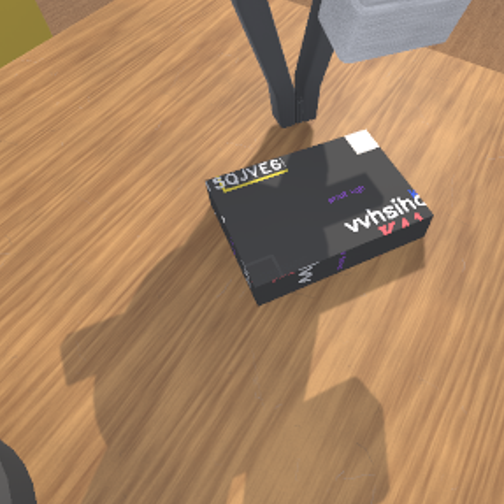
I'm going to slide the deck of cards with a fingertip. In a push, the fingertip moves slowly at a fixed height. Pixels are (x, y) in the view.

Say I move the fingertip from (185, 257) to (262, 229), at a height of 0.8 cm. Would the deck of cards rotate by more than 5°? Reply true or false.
false
